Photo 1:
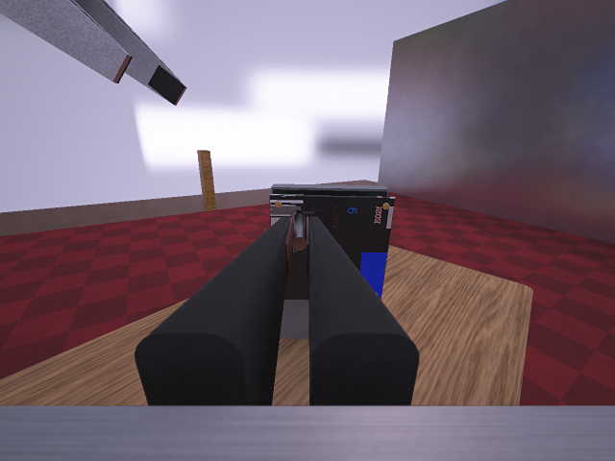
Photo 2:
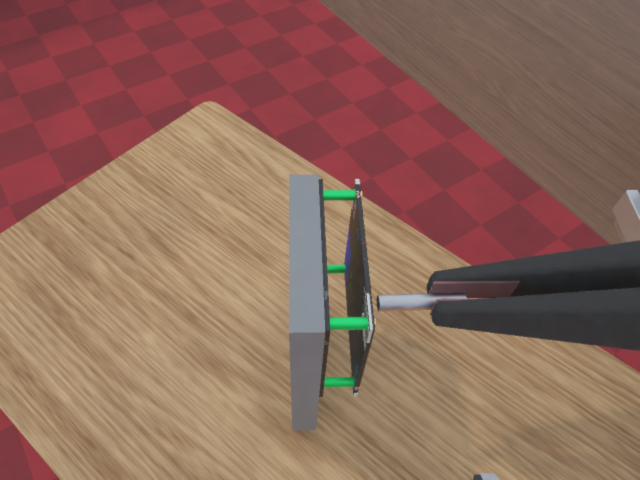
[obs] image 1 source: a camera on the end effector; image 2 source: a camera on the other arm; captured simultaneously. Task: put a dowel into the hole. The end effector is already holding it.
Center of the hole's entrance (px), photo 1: [297, 216]
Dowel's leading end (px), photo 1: [299, 218]
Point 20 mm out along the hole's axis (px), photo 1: [295, 226]
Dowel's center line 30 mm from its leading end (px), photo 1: [299, 237]
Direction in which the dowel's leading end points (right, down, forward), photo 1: [-0.03, -0.36, 0.93]
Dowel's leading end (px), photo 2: [378, 303]
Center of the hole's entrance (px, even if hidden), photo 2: [367, 306]
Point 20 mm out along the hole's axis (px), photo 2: [414, 305]
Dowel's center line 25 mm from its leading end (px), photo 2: [435, 301]
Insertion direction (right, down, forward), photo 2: [-1.00, 0.01, -0.05]
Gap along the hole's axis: 4.6 mm
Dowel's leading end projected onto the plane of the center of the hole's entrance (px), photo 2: [367, 303]
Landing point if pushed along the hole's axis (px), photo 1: [299, 216]

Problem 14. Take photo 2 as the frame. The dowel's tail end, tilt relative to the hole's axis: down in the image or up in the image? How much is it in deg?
Up, 1°

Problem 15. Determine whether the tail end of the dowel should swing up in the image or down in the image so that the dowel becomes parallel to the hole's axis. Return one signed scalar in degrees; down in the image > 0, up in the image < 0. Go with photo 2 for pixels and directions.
1

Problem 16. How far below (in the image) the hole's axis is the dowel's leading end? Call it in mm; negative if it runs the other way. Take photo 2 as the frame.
-1.3

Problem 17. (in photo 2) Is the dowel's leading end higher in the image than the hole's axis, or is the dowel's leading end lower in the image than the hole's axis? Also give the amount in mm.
Higher, 1.3 mm

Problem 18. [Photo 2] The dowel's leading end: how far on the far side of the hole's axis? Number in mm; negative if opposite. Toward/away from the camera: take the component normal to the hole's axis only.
0.8

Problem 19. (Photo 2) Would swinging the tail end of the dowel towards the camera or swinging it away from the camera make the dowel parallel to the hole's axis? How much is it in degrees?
Towards, 2°

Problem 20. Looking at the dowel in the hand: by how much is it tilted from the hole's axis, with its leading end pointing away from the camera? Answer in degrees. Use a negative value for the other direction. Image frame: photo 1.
-1

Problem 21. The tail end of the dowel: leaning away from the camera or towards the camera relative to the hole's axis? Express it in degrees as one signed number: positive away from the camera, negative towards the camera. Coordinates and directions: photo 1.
1
